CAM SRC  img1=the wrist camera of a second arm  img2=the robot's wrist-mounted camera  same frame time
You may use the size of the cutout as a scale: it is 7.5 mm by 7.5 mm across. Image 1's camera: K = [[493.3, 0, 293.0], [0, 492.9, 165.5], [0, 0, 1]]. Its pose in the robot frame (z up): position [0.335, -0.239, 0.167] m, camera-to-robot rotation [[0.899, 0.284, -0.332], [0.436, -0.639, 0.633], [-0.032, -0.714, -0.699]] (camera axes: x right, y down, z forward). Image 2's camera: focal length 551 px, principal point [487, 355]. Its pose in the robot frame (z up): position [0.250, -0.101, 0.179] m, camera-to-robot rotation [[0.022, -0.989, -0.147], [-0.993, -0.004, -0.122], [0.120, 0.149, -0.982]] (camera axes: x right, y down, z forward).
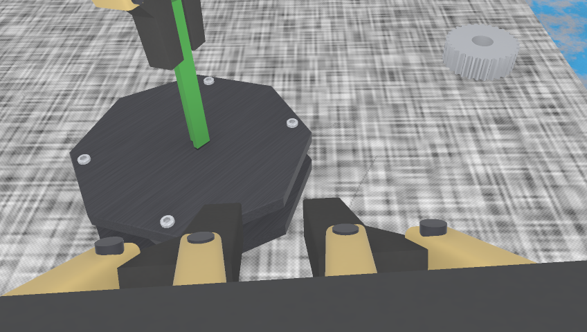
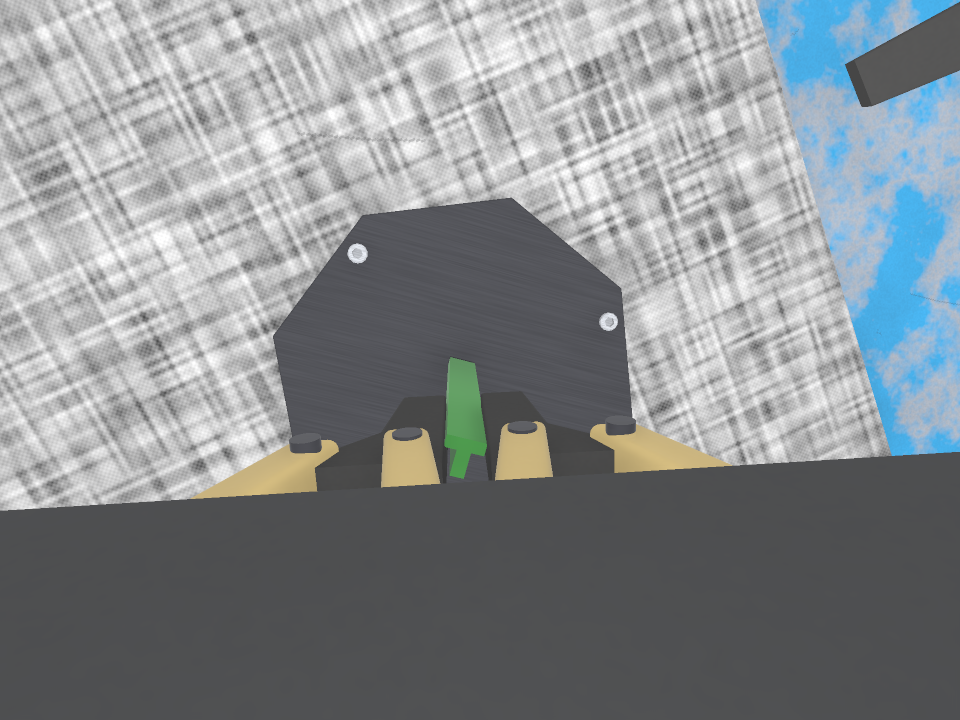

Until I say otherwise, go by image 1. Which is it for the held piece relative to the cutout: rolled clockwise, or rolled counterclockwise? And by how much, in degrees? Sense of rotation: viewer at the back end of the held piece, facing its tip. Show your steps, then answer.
Across its tip, its midline runs from [192, 145] to [204, 137]
Matched to the cutout, that would run from [192, 145] to [204, 137]
So it's rolled about 0°
So: 0°
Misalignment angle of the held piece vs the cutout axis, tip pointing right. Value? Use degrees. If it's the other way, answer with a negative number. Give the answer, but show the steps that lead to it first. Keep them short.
Tip at [198, 141]
30 mm back along its center line: [185, 82]
If it were straight, that would be at [185, 85]
The difference has a component of 0.0 px right
At about 2.53 px/mm, that's 0.0 / 2.53 = 0.0 mm
Its back end leans asin(0.0 / 30) = 0° that way
So: 0
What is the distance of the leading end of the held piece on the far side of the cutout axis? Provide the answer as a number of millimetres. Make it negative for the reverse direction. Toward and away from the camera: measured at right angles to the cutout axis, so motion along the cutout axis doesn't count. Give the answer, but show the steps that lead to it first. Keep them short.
Tip at [198, 141], cutout at [198, 142]
Gap along the axis ≈ 0.4 mm
Pushed straight in, it lands at [198, 142]
Its miss has a component of 0.0 px away from the camera
Scale that way ≈ 1.46 px/mm
Offset = 0.0 / 1.46 = 0.0 mm
So: 0.0
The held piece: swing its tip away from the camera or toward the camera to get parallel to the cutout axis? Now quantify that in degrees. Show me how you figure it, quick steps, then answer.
Tip at [198, 141]
30 mm back along its center line: [185, 82]
If it were straight, that would be at [185, 85]
The difference has a component of 3.5 px away from the camera
At about 1.4 px/mm, that's 3.5 / 1.4 = 2.5 mm
Its back end leans asin(2.5 / 30) = 5° that way, so its tip points toward the camera
So: away, 5°
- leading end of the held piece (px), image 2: [459, 372]
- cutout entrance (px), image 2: [459, 371]
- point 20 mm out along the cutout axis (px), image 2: [464, 385]
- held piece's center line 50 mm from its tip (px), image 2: [461, 431]
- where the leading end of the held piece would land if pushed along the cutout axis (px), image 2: [459, 371]
